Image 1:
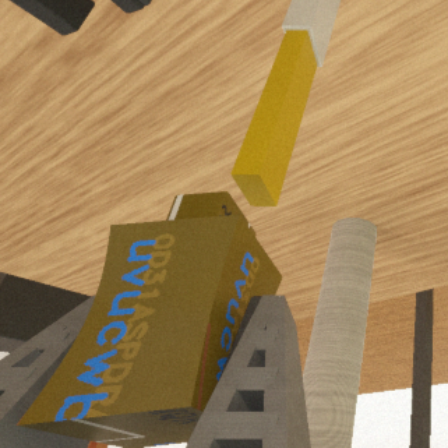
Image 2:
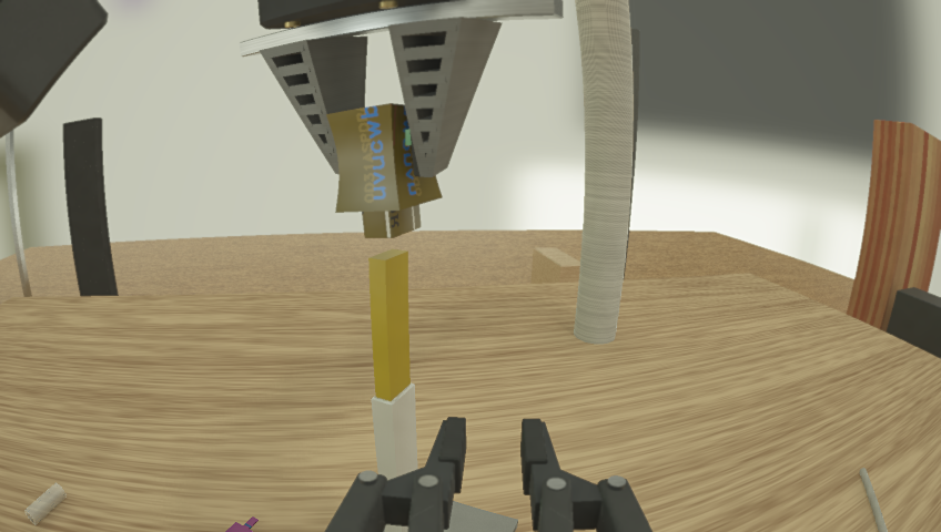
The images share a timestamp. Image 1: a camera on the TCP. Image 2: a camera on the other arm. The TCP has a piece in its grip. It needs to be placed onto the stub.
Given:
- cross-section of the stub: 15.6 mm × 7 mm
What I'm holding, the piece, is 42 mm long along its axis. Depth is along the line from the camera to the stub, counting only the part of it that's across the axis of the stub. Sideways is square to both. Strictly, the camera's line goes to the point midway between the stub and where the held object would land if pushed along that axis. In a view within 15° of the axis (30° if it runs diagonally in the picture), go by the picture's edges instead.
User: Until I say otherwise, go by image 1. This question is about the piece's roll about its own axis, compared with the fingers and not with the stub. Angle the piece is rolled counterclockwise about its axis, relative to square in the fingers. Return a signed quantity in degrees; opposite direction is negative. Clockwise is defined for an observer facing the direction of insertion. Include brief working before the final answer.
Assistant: Across its leading end, its midline runs from (193, 217) to (243, 213)
Square in the fingers, that would run from (193, 217) to (243, 213)
So it's rolled about 0°
So: 0

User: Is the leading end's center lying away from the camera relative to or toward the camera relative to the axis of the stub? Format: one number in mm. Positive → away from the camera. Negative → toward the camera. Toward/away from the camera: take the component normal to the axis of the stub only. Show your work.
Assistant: Image 1: leading end at (218, 215), stub at (254, 191)
Image 2: leading end at (393, 232), stub at (388, 254)
Let g be the gap along the axis, d the offset away from image 1's camera, and s the offset to the right in image 1
s ≈ -5.9 mm
In image 1 it looks 7.2 mm out along the axis: 0.88 g + 0.47 d + 0.01 s = 7.2
In image 2 it looks 1.8 mm across the axis (right is positive): 0.86 d - 0.5 s = 1.8
Solving: g = 9.0 mm, d = -1.3 mm
So: -1.3

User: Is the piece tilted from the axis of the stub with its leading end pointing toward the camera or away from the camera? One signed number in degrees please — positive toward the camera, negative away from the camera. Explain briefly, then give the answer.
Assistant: If it were straight, the piece would be seen about 65° from end-on
It's seen about 61° from end-on
Its rear end leans 65 - 61 = 4° toward the camera, so its leading end points away from the camera
So: -4

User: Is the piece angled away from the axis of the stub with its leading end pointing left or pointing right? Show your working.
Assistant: Leading end at (218, 215)
30 mm back along its center line: (177, 356)
If it were straight, that would be at (164, 358)
The difference has a component of 12.4 px right
At about 5.84 px/mm, that's 12.4 / 5.84 = 2.1 mm
Its rear end leans asin(2.1 / 30) = 4° that way, so its leading end points left
So: left

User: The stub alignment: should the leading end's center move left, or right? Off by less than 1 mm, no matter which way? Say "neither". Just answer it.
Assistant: right

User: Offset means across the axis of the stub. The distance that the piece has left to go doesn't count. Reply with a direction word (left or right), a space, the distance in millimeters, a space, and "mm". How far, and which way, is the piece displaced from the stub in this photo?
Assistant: left 5.9 mm
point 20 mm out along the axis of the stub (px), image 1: (229, 267)
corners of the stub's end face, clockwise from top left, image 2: (368, 257), (392, 248), (408, 251), (385, 260)
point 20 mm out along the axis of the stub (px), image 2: (388, 198)
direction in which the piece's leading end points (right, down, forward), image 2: [0.06, 0.97, 0.25]
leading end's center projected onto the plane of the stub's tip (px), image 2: (394, 258)
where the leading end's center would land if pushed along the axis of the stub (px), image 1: (231, 182)

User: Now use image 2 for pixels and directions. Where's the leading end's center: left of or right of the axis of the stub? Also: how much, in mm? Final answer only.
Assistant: right, 1.8 mm

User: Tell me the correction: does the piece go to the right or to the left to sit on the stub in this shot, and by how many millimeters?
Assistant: To the left, 1.8 millimeters

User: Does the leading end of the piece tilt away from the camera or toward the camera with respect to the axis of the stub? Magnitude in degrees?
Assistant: toward, 2°

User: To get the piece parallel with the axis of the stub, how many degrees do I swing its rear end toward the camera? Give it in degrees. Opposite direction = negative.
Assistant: 2
